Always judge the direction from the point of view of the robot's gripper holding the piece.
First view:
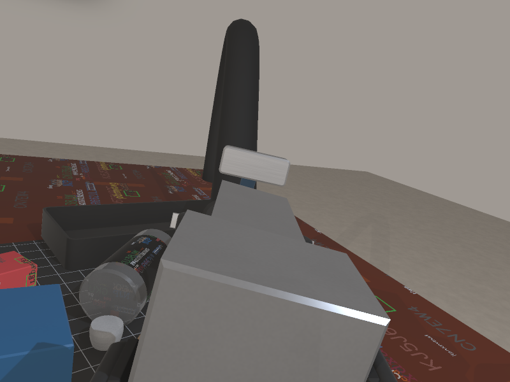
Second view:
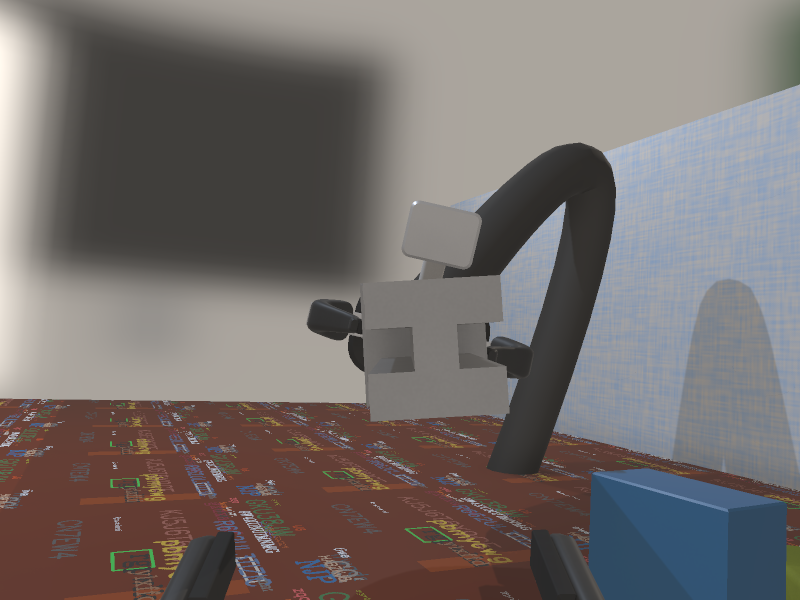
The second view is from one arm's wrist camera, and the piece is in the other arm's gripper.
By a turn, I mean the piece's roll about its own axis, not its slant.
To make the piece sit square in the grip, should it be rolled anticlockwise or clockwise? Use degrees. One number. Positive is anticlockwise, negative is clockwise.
16
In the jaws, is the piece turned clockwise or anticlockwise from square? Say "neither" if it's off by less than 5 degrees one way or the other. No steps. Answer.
Clockwise
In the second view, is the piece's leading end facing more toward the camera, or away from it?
Toward
